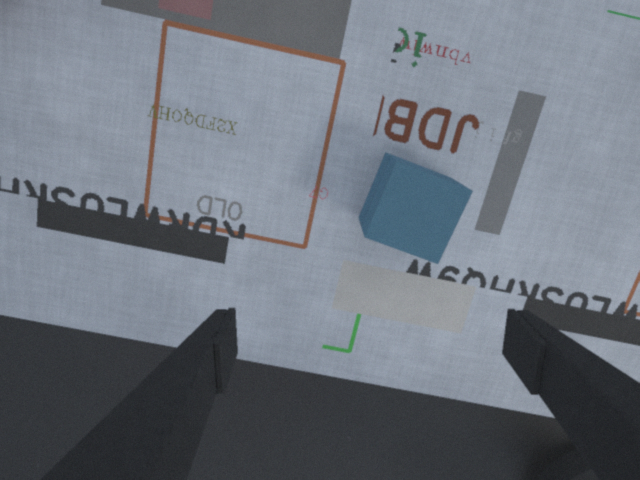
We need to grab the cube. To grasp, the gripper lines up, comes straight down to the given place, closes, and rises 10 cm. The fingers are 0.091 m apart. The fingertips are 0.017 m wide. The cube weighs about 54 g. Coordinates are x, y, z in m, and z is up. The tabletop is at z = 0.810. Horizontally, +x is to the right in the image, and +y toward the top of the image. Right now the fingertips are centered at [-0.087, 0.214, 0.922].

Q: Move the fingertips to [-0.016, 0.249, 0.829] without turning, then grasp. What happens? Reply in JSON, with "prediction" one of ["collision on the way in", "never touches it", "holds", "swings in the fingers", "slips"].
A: {"prediction": "collision on the way in"}
